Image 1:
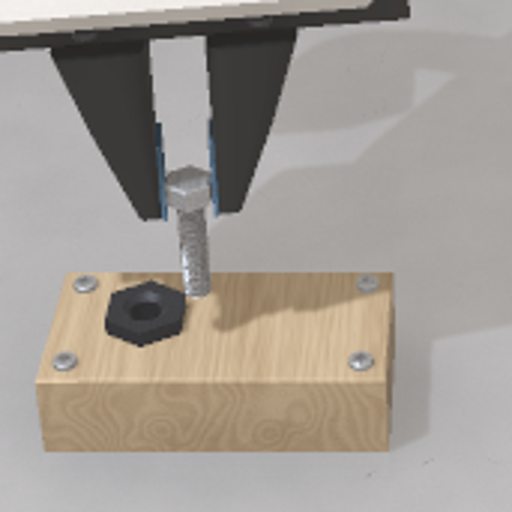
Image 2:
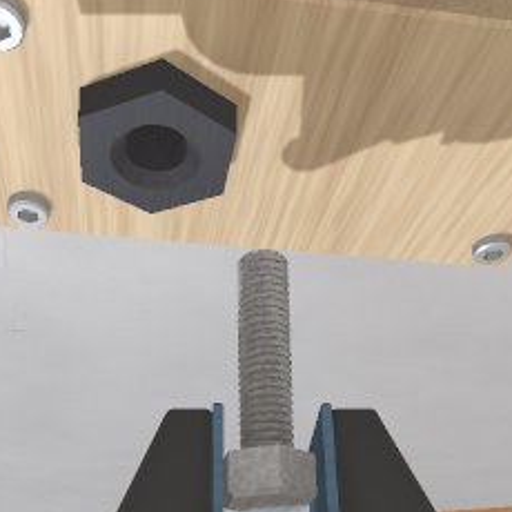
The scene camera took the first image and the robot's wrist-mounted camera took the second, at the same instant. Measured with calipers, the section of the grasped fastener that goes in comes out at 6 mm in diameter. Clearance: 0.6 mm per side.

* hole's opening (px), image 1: (145, 306)
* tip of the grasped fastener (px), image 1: (198, 290)
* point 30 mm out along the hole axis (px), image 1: (133, 192)
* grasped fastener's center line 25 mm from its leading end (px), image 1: (189, 193)
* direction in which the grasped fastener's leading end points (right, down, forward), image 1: [0.02, 0.88, 0.47]
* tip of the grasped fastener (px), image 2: (262, 263)
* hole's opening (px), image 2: (155, 159)
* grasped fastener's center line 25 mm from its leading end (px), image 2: (267, 469)
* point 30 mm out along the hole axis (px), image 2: (150, 416)
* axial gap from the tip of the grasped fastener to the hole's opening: 8 mm
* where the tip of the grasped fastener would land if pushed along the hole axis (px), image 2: (260, 201)
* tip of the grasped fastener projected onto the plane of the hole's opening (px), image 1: (200, 321)
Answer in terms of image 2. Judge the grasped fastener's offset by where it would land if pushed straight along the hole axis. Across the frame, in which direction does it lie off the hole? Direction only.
right
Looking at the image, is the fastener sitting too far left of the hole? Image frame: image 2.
No
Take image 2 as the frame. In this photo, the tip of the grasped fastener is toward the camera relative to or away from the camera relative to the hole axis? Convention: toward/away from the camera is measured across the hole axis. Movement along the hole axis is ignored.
away
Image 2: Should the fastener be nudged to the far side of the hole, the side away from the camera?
No
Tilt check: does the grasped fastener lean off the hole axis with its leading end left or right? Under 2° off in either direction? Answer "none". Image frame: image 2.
none
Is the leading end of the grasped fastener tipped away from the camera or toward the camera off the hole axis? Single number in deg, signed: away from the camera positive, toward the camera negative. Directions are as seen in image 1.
0
